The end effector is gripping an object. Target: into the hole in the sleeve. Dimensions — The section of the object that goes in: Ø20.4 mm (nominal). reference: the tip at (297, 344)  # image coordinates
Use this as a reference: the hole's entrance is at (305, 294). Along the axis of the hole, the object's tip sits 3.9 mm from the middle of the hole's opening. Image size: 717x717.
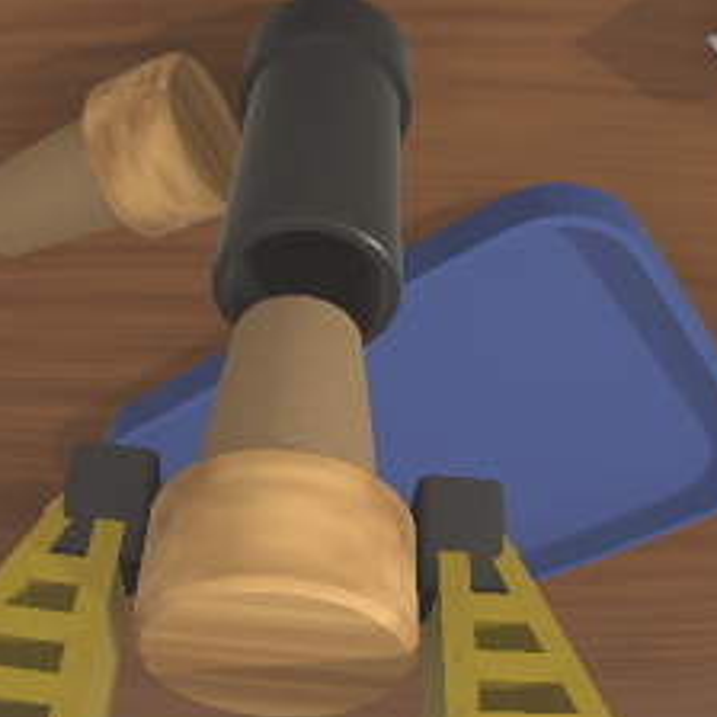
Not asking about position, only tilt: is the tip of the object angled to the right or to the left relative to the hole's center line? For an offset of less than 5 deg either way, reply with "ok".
ok
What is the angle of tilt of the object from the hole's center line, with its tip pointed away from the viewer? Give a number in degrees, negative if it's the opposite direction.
1
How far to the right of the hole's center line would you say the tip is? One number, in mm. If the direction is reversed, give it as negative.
-0.5
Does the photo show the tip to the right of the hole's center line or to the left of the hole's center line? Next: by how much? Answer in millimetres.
Left, 0.5 mm
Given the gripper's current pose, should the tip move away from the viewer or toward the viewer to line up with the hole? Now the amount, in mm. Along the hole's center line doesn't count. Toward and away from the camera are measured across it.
Toward, 5.2 mm
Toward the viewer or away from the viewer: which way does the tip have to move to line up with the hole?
Toward
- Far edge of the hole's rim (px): (300, 350)
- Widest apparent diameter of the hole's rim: 161 px
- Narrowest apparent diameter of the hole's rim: 120 px
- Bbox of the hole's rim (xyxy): [225, 230, 386, 351]
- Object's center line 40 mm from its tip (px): (275, 618)
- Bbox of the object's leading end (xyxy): [232, 295, 361, 389]
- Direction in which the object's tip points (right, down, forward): [0.01, -0.70, 0.71]
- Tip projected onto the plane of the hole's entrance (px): (299, 323)
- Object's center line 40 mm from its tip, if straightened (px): (272, 622)
